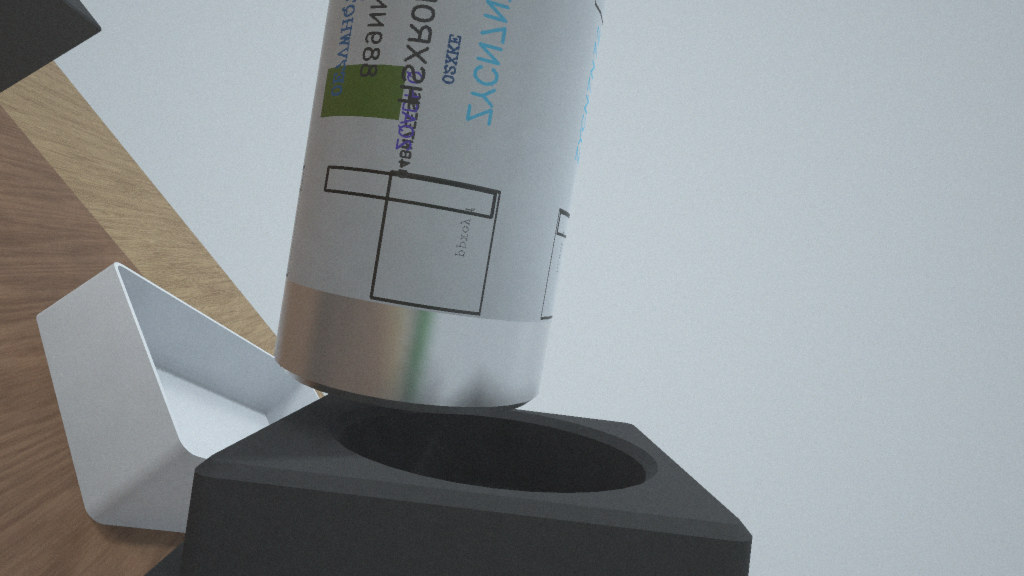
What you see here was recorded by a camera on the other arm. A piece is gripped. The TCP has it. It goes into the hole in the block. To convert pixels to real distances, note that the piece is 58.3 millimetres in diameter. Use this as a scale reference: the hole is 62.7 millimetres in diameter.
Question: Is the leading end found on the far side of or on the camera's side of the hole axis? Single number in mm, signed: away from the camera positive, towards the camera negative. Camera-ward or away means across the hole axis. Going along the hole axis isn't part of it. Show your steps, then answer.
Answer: Leading end at (410, 376), hole at (494, 437)
Gap along the axis ≈ 9.1 mm
Pushed straight in, it lands at (405, 416)
Its miss has a component of 10.7 px away from the camera
Scale that way ≈ 1.02 px/mm
Offset = 10.7 / 1.02 = 10.5 mm
Final answer: 10.5
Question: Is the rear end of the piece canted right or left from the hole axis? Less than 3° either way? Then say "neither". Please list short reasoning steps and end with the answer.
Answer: Leading end at (410, 376)
50 mm back along its center line: (446, 156)
If it were straight, that would be at (439, 159)
The difference has a component of 8.4 px right
At about 4.45 px/mm, that's 8.4 / 4.45 = 1.9 mm
Its rear end leans asin(1.9 / 50) = 2° that way, so its leading end points left
Final answer: neither
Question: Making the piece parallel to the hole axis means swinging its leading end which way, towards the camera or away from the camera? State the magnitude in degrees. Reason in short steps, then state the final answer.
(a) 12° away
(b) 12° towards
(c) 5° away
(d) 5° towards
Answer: Leading end at (410, 376)
50 mm back along its center line: (446, 156)
If it were straight, that would be at (439, 159)
The difference has a component of 4.5 px towards the camera
At about 1.11 px/mm, that's 4.5 / 1.11 = 4.1 mm
Its rear end leans asin(4.1 / 50) = 5° that way, so its leading end points away from the camera
Final answer: d
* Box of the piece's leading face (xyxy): [283, 349, 528, 414]
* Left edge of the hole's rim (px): (343, 420)
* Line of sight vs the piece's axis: 77°
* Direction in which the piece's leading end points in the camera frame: [-0.17, 0.99, 0.03]
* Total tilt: 5°
